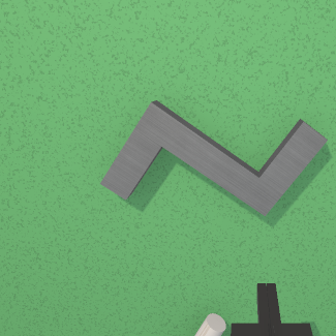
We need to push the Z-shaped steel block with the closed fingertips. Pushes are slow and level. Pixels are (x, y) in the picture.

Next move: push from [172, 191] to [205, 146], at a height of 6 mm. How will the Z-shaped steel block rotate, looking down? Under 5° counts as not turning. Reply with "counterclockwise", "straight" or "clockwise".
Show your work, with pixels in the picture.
In the picture, it goes mostly up.
The center of mass is at [212, 159].
The push's line passes left of the center of mass.
Pushing up, left of the center of mass, turns it clockwise.
Answer: clockwise
